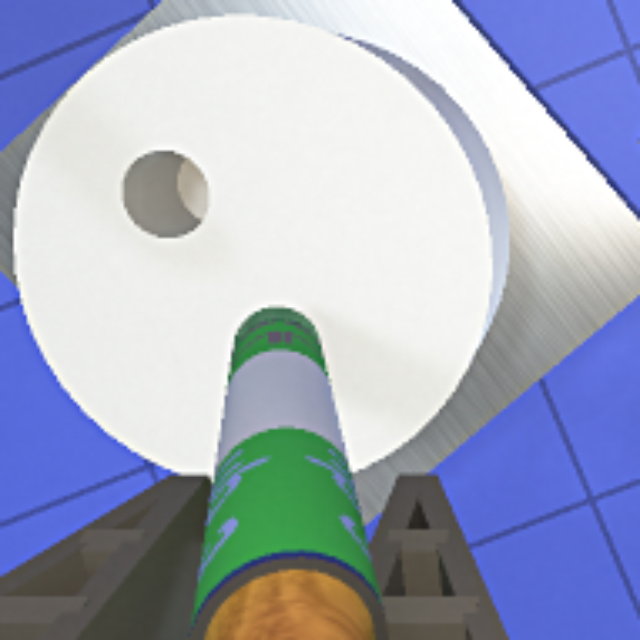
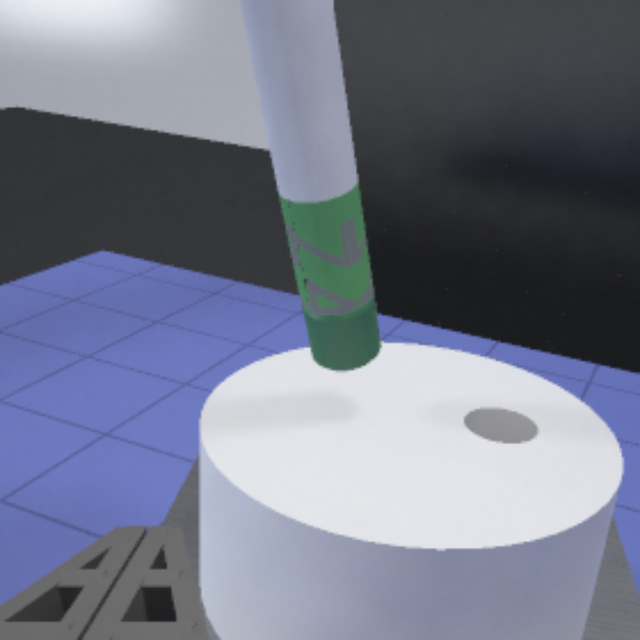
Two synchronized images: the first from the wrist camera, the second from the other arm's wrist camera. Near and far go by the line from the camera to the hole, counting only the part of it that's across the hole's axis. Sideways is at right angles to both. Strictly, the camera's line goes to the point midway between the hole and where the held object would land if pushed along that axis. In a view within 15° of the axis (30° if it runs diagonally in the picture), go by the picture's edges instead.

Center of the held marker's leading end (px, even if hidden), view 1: (277, 346)
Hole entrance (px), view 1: (165, 194)
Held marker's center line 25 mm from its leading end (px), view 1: (278, 386)
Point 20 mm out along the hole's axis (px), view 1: (107, 205)
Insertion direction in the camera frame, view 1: [0.00, -0.16, 0.99]
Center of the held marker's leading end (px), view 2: (347, 353)
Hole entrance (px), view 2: (501, 424)
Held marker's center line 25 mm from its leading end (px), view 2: (325, 225)
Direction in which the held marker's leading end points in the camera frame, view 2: [0.12, 0.79, 0.61]
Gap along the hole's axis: 1.10 cm
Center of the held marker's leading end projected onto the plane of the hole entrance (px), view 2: (342, 409)
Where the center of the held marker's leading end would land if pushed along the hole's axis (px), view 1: (298, 331)
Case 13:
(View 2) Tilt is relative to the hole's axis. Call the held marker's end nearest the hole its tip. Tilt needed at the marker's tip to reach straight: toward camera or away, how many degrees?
Toward, 13.5°
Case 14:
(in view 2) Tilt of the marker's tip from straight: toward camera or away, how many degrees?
Away, 13.5°
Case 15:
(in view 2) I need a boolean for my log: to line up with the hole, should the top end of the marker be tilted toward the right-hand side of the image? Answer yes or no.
yes
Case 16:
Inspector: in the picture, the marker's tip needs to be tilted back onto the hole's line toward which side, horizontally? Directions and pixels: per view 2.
Left
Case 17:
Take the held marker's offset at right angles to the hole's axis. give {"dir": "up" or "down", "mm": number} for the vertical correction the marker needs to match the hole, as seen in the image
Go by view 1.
{"dir": "up", "mm": 27.2}
